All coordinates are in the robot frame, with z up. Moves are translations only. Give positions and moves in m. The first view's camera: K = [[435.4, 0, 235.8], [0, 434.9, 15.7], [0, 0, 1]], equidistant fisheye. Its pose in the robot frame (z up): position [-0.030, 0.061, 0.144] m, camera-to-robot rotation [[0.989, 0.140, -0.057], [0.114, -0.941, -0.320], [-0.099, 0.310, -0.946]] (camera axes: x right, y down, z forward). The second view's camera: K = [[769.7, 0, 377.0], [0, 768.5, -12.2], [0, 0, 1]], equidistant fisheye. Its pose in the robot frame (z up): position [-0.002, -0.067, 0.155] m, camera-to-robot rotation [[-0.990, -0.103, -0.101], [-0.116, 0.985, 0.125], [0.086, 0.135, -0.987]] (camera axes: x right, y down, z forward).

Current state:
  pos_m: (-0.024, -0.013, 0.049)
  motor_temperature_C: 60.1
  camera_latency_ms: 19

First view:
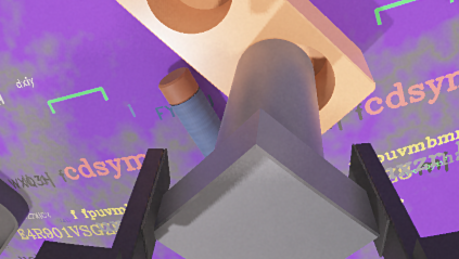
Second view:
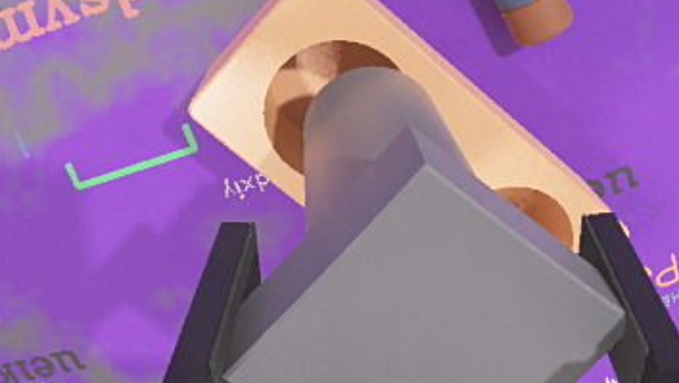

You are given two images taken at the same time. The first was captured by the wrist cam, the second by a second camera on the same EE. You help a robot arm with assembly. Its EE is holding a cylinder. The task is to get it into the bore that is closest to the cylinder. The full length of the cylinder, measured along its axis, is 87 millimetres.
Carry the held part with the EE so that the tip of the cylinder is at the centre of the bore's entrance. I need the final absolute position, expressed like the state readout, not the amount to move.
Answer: (-0.016, -0.016, 0.048)
